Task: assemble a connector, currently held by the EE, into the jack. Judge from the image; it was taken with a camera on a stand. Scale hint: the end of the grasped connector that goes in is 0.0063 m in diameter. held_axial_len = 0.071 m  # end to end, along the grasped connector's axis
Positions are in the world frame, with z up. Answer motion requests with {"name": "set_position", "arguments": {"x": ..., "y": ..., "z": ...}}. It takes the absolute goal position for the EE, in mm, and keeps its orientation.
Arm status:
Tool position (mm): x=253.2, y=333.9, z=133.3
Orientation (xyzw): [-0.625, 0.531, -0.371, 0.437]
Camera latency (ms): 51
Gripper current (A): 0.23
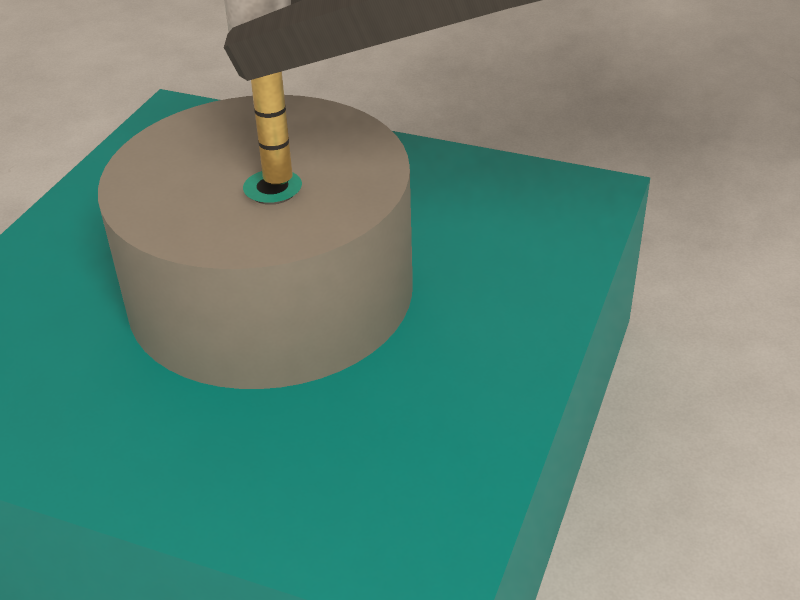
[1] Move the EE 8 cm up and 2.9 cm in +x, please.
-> {"name": "set_position", "arguments": {"x": 282.2, "y": 333.9, "z": 213.3}}
